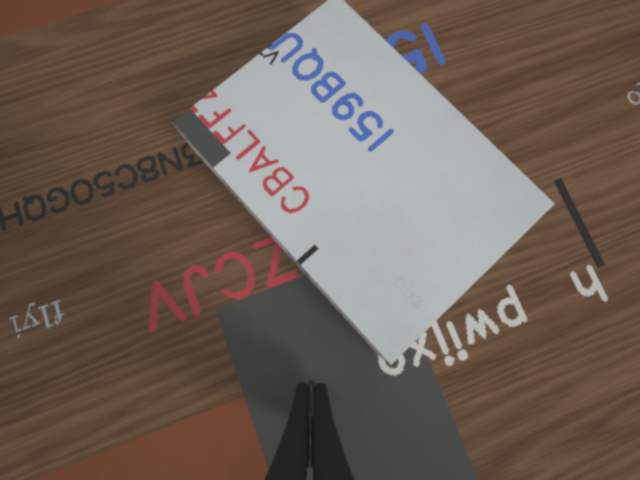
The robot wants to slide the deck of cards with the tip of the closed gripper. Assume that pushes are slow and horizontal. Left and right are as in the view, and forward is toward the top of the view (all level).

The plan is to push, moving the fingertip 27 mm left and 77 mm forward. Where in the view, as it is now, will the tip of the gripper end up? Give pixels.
(235, 168)

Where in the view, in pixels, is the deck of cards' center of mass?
(357, 173)

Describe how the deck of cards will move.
It slides, and turns clockwise by about 15° (seen from above).
